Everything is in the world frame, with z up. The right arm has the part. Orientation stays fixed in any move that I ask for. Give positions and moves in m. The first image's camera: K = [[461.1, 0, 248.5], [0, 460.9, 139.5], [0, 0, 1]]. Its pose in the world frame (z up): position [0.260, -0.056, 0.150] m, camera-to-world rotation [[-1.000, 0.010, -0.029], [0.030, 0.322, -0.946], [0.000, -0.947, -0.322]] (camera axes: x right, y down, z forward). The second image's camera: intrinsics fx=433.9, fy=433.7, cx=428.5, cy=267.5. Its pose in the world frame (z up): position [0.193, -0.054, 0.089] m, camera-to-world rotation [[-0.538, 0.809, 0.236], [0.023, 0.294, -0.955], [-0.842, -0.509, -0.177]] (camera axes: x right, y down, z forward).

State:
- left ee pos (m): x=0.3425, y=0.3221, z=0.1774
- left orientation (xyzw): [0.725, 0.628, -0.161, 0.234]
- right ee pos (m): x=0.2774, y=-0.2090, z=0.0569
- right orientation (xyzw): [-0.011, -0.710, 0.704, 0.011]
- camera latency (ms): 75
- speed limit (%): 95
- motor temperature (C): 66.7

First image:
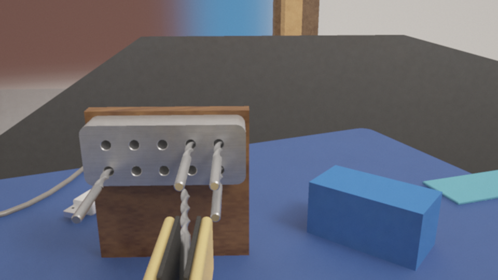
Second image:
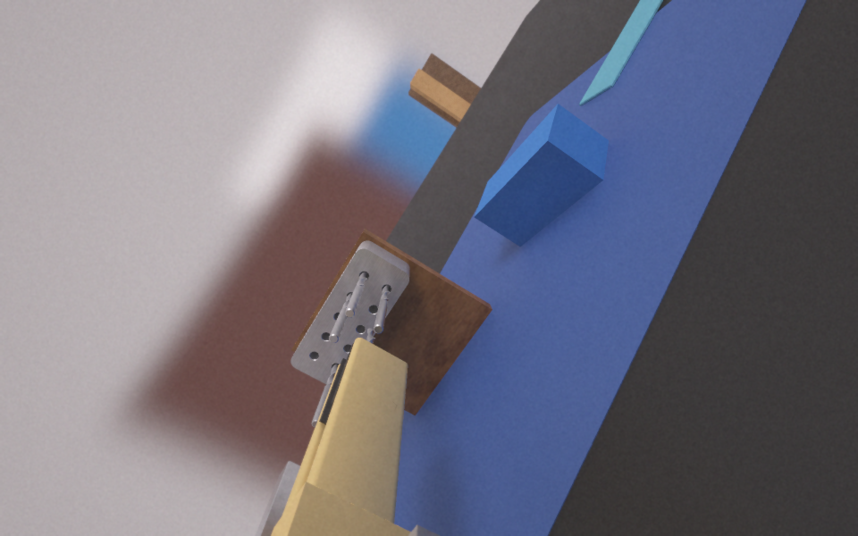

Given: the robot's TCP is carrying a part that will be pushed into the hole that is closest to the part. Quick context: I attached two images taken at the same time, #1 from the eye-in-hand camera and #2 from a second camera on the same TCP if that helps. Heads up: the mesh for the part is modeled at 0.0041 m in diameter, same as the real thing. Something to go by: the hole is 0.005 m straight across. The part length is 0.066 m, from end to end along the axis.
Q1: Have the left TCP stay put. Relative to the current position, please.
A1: x=0.0000, y=0.0000, z=0.0000

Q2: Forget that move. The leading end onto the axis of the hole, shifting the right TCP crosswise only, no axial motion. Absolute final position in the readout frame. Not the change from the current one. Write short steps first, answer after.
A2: Now at x=0.2774, y=-0.2090, z=0.0569
Move by x=-0.0011, y=0.0000, z=0.0020
x: 0.2774 - 0.0011 = 0.2763
y: -0.2090 + 0.0000 = -0.2090
z: 0.0569 + 0.0020 = 0.0589
So: x=0.2763, y=-0.2090, z=0.0589
